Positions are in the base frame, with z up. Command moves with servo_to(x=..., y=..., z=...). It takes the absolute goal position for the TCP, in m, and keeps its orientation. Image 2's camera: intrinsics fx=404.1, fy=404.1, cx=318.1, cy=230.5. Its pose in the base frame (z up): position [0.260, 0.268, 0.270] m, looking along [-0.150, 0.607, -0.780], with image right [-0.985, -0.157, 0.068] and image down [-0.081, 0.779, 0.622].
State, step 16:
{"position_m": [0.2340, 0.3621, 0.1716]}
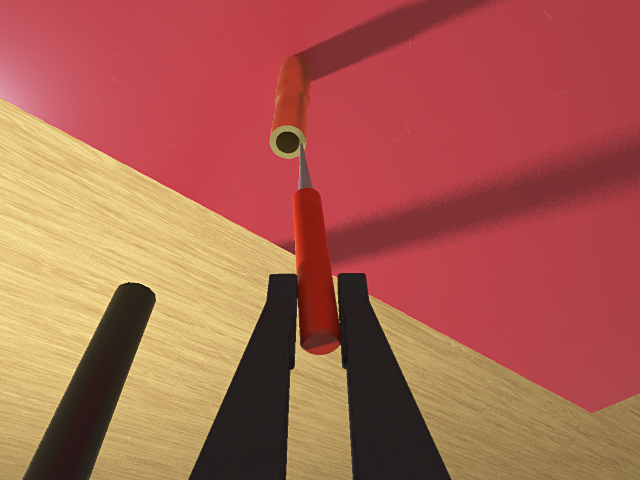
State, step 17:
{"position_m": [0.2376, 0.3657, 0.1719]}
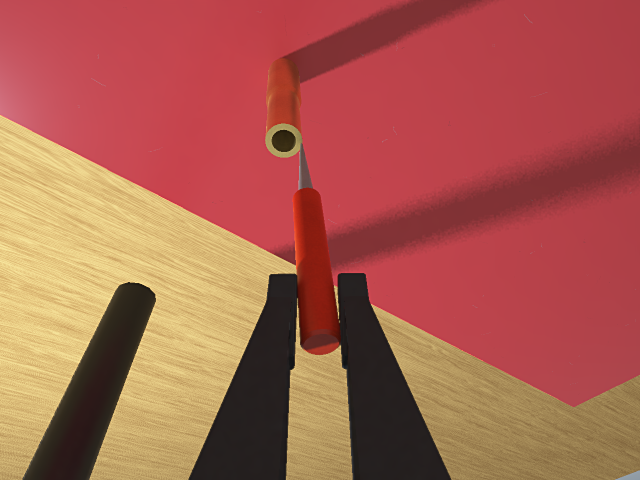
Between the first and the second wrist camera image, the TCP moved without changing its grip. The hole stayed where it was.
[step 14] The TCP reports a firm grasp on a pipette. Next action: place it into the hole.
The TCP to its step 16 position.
servo_to(x=0.2340, y=0.3621, z=0.1716)
